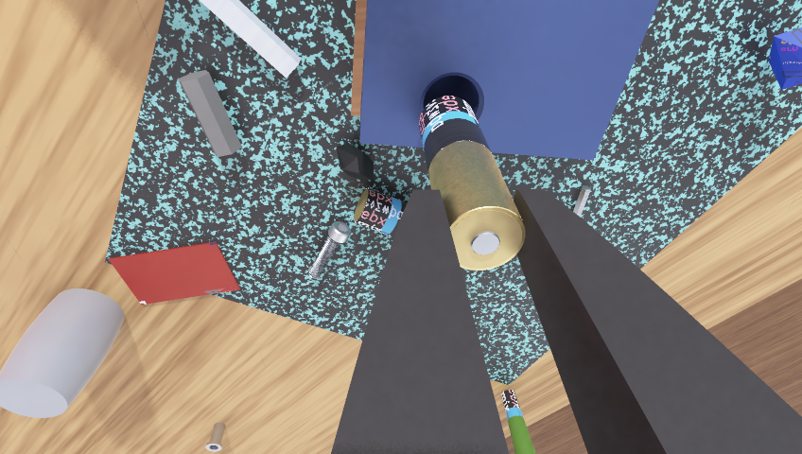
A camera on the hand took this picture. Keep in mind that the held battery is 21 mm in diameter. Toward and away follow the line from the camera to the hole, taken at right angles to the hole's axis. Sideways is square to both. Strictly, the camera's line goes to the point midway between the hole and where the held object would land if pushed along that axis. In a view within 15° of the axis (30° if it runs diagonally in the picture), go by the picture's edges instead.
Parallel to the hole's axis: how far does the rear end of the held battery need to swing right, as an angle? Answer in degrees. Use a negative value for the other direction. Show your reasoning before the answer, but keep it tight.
Tip at (446, 122)
50 mm back along its center line: (470, 196)
If it were straight, that would be at (472, 192)
The difference has a component of 3.3 px left
At about 3.55 px/mm, that's 3.3 / 3.55 = 0.9 mm
Its rear end leans asin(0.9 / 50) = 1° that way, so its tip points right
=> 1
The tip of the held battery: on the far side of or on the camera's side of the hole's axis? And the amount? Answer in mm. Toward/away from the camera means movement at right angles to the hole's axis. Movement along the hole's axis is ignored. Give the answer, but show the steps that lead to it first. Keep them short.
Tip at (446, 122), hole at (451, 105)
Gap along the axis ≈ 5.4 mm
Pushed straight in, it lands at (444, 116)
Its miss has a component of 7.5 px away from the camera
Scale that way ≈ 2.44 px/mm
Offset = 7.5 / 2.44 = 3.1 mm
=> far side, 3.1 mm
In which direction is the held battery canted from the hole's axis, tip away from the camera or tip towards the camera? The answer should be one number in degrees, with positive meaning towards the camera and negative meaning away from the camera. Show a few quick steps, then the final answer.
If it were straight, the held battery would be seen about 25° from end-on
It's seen about 26° from end-on
Its rear end leans 26 - 25 = 1° away from the camera, so its tip points towards the camera
=> 1
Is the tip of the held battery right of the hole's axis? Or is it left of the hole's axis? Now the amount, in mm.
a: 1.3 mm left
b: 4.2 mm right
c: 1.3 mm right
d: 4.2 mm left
d
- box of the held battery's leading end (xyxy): [418, 95, 474, 147]
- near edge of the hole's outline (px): (441, 79)
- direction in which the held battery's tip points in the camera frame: [-0.06, -0.62, 0.79]
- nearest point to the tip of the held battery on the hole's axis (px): (454, 110)
